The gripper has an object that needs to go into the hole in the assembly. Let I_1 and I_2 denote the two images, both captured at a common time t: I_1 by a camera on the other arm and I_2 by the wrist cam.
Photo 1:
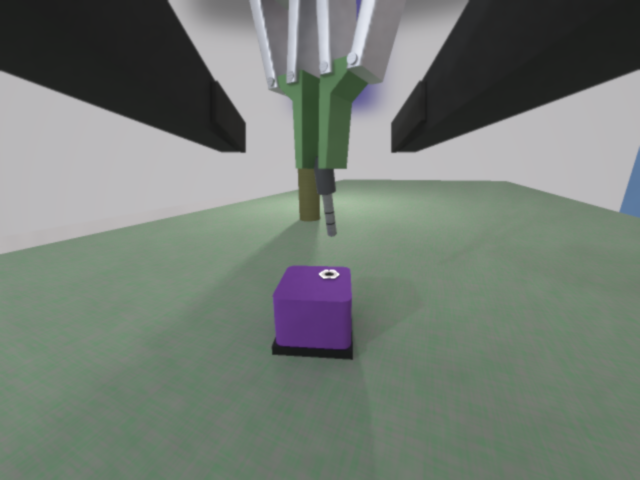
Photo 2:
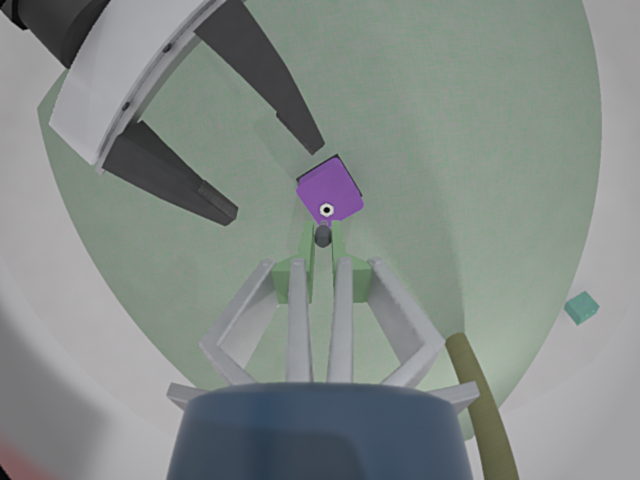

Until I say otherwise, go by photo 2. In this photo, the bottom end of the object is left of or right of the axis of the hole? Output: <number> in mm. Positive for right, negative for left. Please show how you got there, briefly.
Tip at (324, 223), hole at (326, 210)
Gap along the axis ≈ 28.8 mm
Pushed straight in, it lands at (324, 210)
Its miss has a component of 2.6 px left
Scale that way ≈ 1.08 px/mm
Offset = 2.6 / 1.08 = 2.4 mm
=> -2.4
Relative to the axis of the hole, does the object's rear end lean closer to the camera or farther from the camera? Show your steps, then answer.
If it were straight, the object would be seen about 25° from end-on
It's seen about 13° from end-on
Its rear end leans 25 - 13 = 12° closer to the camera, so its tip points farther from the camera
=> Closer
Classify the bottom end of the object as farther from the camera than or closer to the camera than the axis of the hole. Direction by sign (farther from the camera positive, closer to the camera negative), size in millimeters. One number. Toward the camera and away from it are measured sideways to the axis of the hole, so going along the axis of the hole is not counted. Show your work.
Photo 2: tip at (324, 223), hole at (326, 210)
Photo 1: tip at (332, 235), hole at (329, 274)
Let g be the gap along the axis, d the offset away from photo 2's camera, and s the offset to the right in photo 2
s ≈ -2.4 mm
In photo 2 it looks 11.1 mm out along the axis: 0.37 g + 0.93 d + 0.01 s = 11.1
In photo 1 it looks 25.6 mm out along the axis: 0.91 g + 0.35 d + 0.25 s = 25.6
Solving: g = 28.6 mm, d = 0.6 mm
=> 0.6
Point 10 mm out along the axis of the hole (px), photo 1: (329, 260)
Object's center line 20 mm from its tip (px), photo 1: (328, 207)
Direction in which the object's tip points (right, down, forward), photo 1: [0.14, 0.90, 0.42]
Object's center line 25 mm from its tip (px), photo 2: (323, 231)
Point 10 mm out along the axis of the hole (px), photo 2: (326, 214)
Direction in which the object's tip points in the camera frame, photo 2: [0.01, -0.28, 0.96]
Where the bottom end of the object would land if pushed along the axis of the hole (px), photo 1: (332, 274)
